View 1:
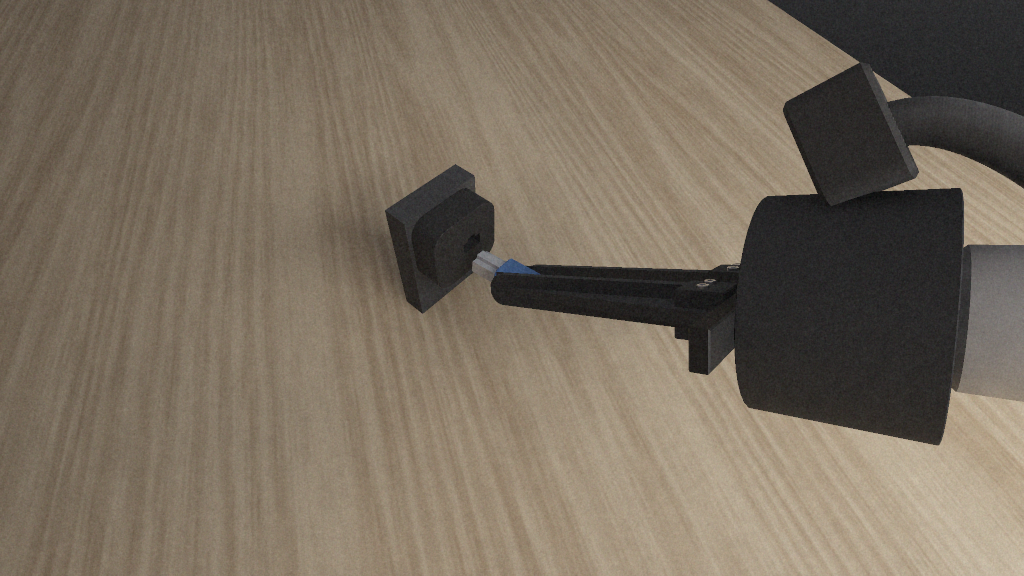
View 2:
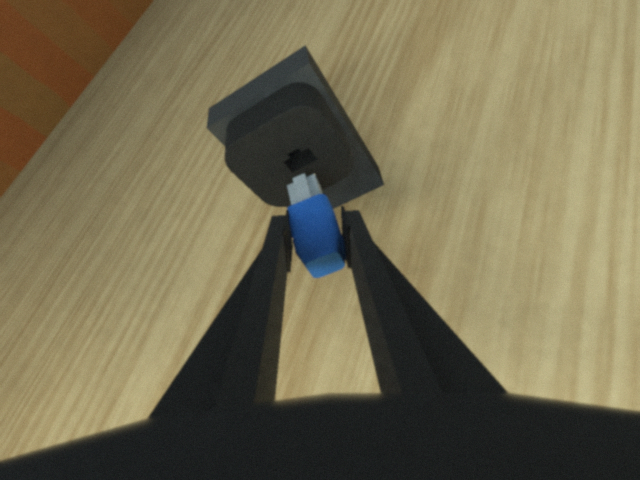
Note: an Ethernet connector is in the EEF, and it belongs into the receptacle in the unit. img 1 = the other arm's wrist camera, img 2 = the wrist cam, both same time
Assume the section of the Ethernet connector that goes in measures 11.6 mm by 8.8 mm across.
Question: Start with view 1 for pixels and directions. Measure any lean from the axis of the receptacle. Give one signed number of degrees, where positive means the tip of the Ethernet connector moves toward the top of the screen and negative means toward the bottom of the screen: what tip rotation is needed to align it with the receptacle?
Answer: 5
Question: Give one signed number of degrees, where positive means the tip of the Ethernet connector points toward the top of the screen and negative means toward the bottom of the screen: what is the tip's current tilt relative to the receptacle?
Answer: -5
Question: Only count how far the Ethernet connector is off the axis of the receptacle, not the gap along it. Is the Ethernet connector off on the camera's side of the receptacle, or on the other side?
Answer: the other side
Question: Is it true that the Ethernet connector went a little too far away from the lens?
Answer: Yes
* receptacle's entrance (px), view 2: [300, 160]
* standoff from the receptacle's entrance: 7.3 mm
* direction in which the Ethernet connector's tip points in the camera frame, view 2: [-0.20, -0.74, 0.64]
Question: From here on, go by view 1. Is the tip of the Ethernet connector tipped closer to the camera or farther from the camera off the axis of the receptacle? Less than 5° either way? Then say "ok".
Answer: ok
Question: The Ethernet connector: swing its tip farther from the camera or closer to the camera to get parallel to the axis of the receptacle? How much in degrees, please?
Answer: farther, 3°
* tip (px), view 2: [303, 185]
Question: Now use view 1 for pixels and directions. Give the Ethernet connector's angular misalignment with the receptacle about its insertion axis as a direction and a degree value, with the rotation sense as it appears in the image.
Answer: clockwise 10 deg
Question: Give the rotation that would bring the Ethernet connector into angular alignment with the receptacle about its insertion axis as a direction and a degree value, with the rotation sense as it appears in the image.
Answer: anticlockwise 10 deg
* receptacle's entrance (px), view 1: [472, 243]
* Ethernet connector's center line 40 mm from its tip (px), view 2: [325, 263]
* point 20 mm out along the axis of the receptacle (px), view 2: [305, 196]
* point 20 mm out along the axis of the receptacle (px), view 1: [500, 262]
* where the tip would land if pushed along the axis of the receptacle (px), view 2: [301, 172]
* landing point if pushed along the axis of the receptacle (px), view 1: [468, 253]
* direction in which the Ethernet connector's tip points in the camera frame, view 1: [-0.82, -0.46, 0.35]
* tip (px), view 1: [478, 260]
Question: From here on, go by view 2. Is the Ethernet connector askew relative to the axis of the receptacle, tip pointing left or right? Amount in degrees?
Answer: left, 5°
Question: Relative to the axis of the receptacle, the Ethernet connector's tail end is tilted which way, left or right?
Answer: right
